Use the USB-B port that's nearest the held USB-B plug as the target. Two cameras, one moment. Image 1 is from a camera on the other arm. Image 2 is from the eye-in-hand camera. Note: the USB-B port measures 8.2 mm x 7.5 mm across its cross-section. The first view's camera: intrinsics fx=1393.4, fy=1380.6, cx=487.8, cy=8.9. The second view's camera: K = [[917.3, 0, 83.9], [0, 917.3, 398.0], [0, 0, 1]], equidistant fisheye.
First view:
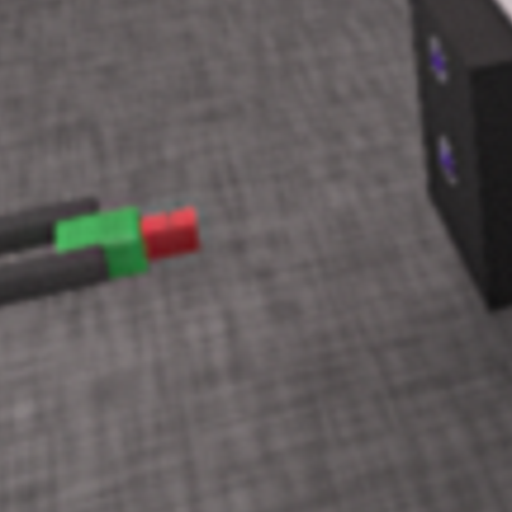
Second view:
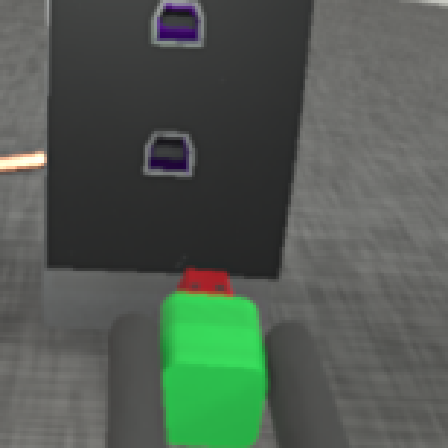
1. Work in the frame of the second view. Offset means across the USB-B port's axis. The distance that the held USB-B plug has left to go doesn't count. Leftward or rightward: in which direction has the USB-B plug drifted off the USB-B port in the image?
Rightward
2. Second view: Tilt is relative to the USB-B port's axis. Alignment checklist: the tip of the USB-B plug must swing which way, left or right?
left
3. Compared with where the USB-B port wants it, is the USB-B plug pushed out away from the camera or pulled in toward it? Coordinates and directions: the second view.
Pushed out
